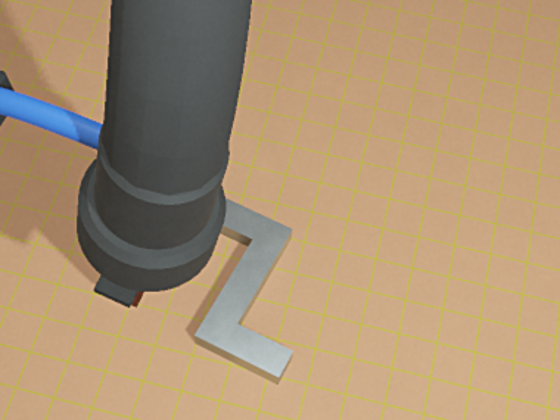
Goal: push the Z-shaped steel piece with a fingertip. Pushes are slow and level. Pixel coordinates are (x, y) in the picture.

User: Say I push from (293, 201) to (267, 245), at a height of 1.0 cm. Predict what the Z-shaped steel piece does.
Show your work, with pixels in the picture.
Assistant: In the picture, it goes mostly down.
The center of mass is at (245, 284).
The push's line passes through the center of mass.
Pushing down, through the center of mass, slides it with almost no turn.
Answer: It slides along with almost no turn.
